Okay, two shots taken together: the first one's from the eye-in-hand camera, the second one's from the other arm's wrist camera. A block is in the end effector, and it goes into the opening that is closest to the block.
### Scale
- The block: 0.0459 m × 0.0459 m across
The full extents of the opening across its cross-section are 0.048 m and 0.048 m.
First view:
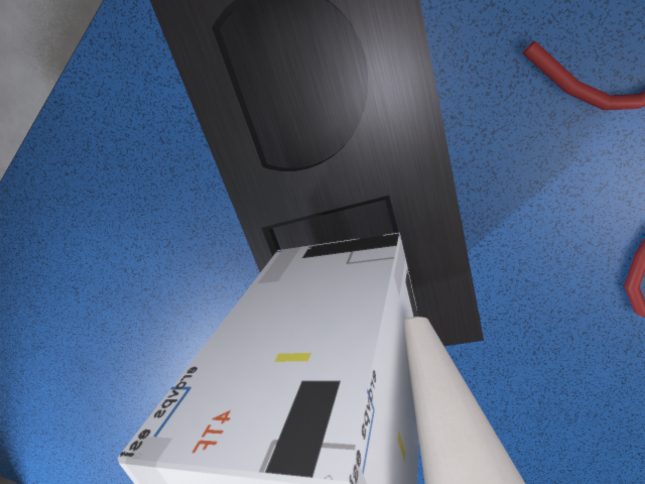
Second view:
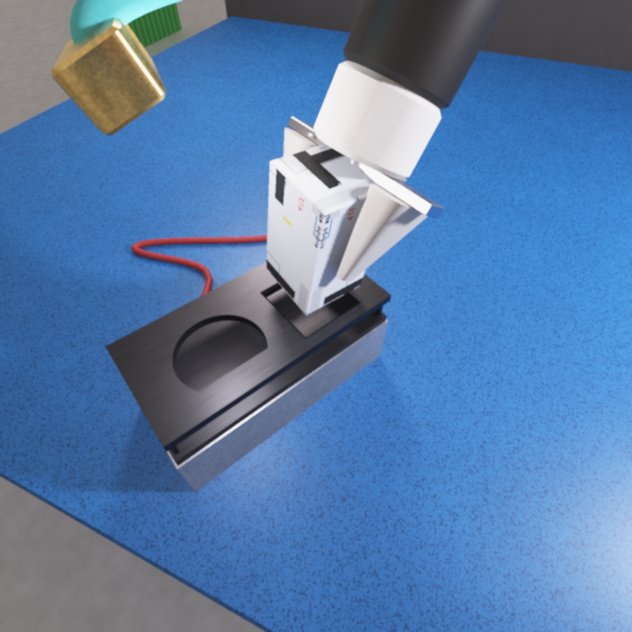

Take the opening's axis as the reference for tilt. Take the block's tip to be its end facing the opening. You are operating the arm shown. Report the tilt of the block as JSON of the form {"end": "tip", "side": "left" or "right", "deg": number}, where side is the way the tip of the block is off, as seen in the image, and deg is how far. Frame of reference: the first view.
{"end": "tip", "side": "right", "deg": 6}

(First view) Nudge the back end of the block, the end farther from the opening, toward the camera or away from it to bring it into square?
Toward the camera

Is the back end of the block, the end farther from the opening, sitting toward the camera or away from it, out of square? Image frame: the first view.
Away from it

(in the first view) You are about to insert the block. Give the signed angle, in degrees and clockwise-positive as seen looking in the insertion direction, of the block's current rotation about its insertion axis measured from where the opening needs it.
+2°

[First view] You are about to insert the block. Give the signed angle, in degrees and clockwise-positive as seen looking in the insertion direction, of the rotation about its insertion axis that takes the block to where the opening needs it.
-2°

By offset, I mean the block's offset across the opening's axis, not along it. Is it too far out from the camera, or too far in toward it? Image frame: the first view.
Too far out from the camera, 2.5 mm.

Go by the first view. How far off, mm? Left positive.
-5.7 mm

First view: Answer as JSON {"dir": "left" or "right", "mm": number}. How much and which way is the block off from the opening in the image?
{"dir": "right", "mm": 5.7}
